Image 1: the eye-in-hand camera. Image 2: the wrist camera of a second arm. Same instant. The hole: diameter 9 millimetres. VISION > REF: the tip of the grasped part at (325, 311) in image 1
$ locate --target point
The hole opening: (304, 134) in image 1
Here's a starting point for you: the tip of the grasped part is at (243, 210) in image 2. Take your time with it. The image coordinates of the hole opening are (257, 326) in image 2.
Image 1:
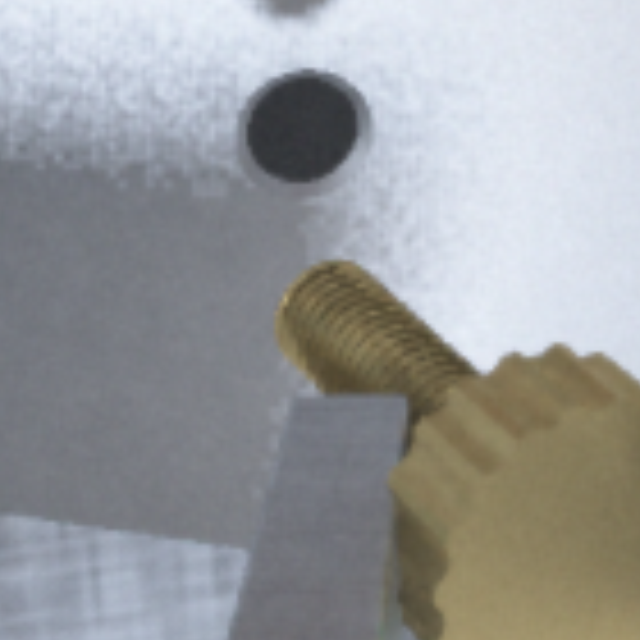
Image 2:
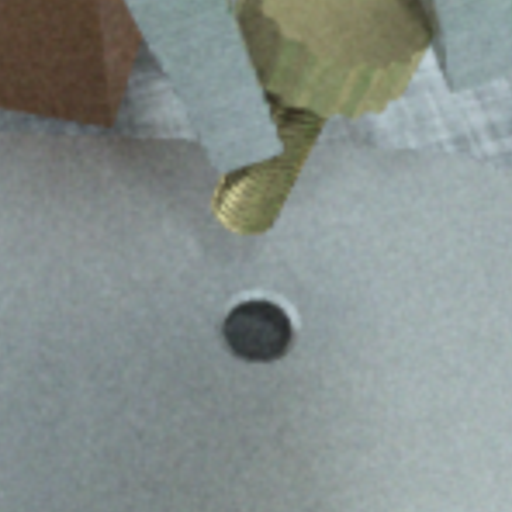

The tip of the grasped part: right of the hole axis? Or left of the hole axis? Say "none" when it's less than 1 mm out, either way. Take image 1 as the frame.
Left
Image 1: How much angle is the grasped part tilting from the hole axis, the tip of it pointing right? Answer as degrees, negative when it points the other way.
-17
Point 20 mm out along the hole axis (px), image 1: (338, 249)
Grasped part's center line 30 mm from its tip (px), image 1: (545, 522)
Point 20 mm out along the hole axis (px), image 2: (259, 243)
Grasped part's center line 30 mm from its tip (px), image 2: (329, 28)
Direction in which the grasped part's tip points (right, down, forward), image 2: [-0.28, 0.62, 0.73]
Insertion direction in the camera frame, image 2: [0.01, 0.57, 0.82]
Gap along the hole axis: 28.3 mm
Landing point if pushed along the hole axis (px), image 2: (242, 331)
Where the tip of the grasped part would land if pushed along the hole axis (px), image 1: (277, 140)
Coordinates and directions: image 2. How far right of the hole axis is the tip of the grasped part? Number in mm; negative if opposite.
-1.9
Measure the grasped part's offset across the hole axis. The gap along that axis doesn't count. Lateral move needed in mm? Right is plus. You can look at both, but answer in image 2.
1.9 mm
